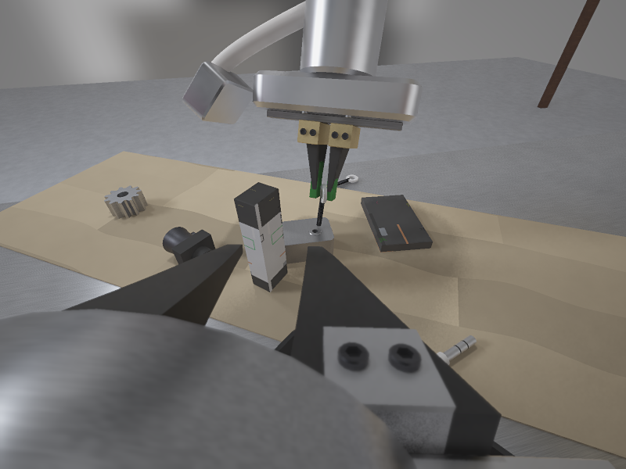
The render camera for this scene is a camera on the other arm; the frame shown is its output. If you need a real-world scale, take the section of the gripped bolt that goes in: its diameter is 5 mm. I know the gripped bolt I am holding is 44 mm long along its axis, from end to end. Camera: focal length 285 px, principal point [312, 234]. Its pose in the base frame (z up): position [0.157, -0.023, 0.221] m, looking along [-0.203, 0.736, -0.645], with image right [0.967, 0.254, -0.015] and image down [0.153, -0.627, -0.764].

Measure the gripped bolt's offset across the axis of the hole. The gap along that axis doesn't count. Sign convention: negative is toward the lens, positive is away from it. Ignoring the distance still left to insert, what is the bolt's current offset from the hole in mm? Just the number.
7
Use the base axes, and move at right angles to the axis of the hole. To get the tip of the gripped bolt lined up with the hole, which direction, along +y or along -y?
-y
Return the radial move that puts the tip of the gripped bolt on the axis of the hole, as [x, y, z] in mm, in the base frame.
[-1.7, -7.5, 0.0]
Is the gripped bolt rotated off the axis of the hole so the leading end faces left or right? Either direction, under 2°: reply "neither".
Left
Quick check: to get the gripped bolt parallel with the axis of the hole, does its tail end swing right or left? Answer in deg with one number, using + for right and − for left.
-7
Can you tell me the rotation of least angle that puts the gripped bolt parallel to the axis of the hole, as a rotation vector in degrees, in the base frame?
[-1, -7, 0]
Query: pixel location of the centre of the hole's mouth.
[315, 231]
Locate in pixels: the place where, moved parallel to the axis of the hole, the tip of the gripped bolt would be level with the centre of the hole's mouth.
[318, 226]
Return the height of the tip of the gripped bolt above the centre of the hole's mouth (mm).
2
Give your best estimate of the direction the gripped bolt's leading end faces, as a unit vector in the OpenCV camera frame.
[-0.10, 0.73, 0.67]
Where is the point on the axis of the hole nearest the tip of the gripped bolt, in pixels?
[315, 229]
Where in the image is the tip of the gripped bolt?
[318, 224]
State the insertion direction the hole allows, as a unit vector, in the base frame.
[0.00, 0.00, -1.00]
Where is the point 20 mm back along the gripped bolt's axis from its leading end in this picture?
[321, 208]
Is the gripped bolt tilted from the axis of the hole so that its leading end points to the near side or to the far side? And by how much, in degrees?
2° to the far side
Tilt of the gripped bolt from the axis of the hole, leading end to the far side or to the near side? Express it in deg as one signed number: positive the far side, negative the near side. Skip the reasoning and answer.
2
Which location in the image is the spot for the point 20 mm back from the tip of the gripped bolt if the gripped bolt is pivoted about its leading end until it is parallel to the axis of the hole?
[318, 207]
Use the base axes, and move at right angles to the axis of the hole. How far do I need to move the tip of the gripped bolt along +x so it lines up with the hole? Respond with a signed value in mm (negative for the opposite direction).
-2
